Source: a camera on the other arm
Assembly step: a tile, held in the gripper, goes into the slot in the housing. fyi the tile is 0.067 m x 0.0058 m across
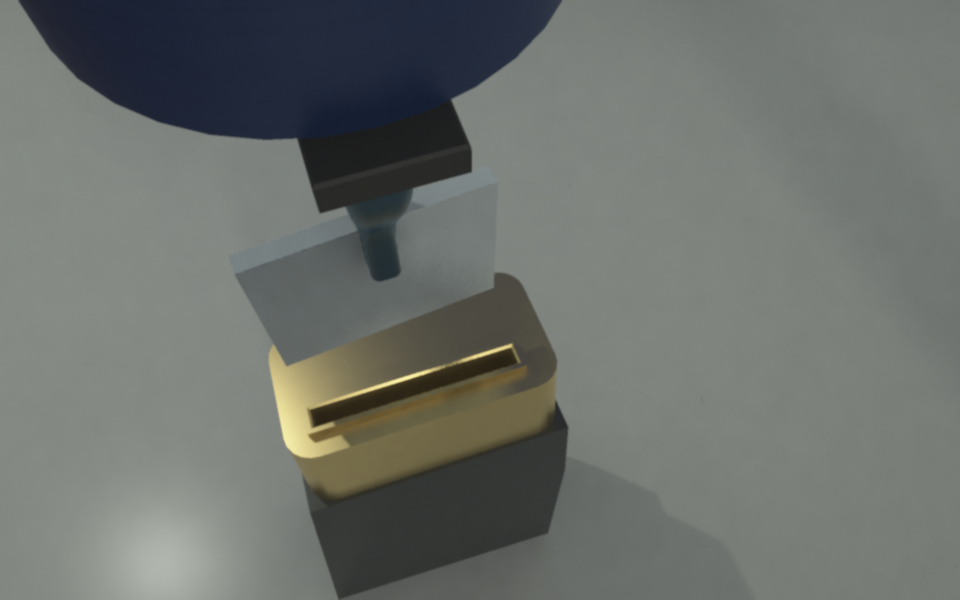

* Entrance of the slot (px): (414, 384)
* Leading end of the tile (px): (389, 318)
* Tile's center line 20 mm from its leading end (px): (382, 287)
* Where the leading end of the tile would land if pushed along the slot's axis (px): (399, 357)

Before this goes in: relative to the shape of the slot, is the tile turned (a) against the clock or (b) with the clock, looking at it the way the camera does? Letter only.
a

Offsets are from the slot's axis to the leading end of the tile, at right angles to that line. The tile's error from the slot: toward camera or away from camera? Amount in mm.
Away from camera, 11.6 mm.

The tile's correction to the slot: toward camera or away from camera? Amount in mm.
Toward camera, 11.6 mm.

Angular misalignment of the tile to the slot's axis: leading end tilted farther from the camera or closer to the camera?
Farther

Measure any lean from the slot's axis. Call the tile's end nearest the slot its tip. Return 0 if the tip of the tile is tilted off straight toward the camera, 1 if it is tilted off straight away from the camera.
1

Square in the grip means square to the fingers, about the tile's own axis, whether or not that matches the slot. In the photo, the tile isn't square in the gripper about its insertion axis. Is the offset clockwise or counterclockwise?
Counterclockwise
